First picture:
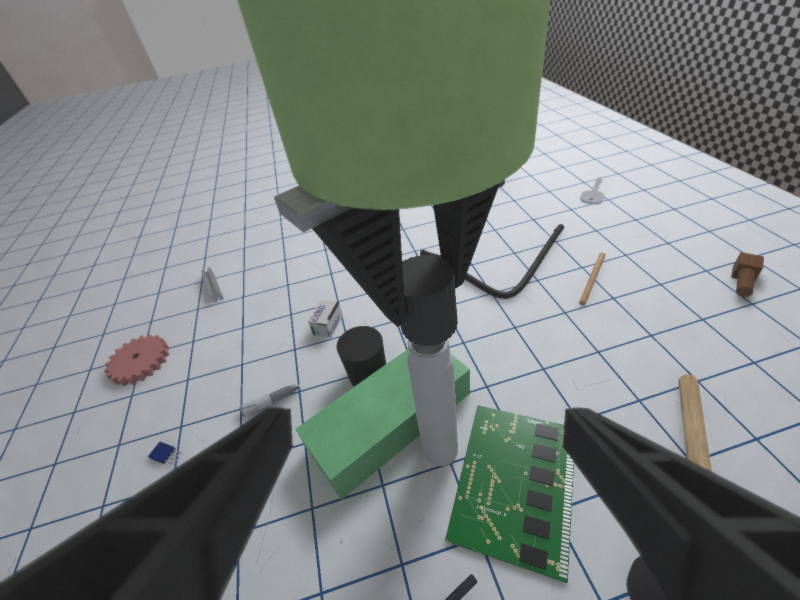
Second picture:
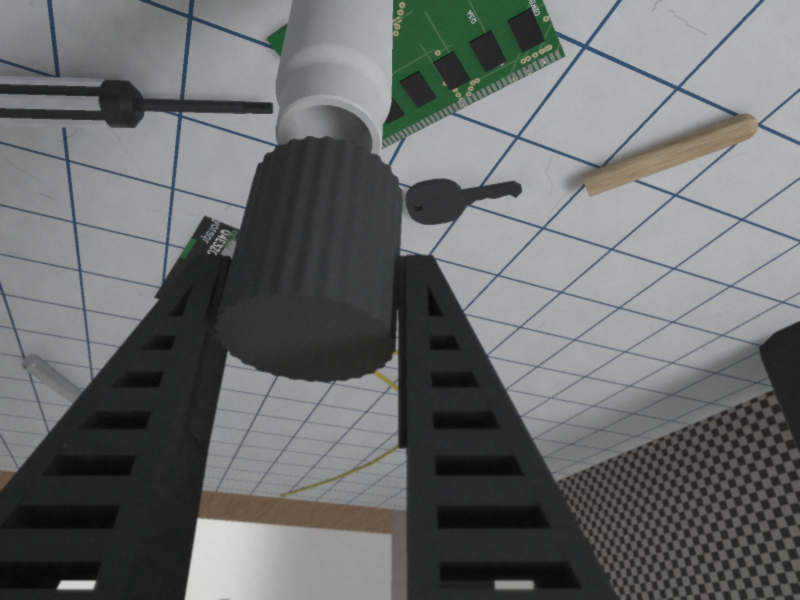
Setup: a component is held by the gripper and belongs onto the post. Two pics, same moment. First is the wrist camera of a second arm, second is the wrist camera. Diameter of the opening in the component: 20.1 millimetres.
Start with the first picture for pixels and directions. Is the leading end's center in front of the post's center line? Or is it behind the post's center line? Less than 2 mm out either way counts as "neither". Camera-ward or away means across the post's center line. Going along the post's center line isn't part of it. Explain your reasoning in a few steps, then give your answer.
The first picture: leading end at x=429, y=323, post at x=428, y=341
The second picture: leading end at x=328, y=195, post at x=329, y=142
Let g be the gap along the axis, d the offset away from the first picture's camera, and s the offset to the right in the first picture
s ≈ 1.3 mm
In the first picture it looks 7.5 mm out along the axis: 0.66 g + 0.75 d = 7.5
In the second picture it looks 8.5 mm out along the axis: 0.65 g - 0.69 d + 0.33 s = 8.5
Solving: g = 11.9 mm, d = -0.5 mm
So: neither
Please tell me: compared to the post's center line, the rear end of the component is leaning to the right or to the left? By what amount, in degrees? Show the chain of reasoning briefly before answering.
Leading end at x=429, y=323
20 mm back along its center line: x=424, y=290
If it were straight, that would be at x=425, y=289
The difference has a component of 1.5 px to the left
At about 2.51 px/mm, that's 1.5 / 2.51 = 0.6 mm
Its rear end leans asin(0.6 / 20) = 2° that way, so its leading end points to the right
So: left, 2 deg
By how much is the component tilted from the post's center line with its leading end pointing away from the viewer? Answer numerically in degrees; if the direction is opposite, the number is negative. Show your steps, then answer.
If it were straight, the component would be seen about 43° from end-on
It's seen about 42° from end-on
Its rear end leans 43 - 42 = 1° toward the viewer, so its leading end points away from the viewer
So: 1
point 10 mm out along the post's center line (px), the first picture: x=426, y=326
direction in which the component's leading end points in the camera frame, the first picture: [0.15, 0.71, 0.69]
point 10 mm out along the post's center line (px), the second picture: x=324, y=182
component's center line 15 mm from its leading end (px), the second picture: x=318, y=267
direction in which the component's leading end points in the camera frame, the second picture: [0.04, -0.83, 0.56]
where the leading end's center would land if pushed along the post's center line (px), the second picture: x=333, y=147
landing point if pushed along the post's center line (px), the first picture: x=430, y=341
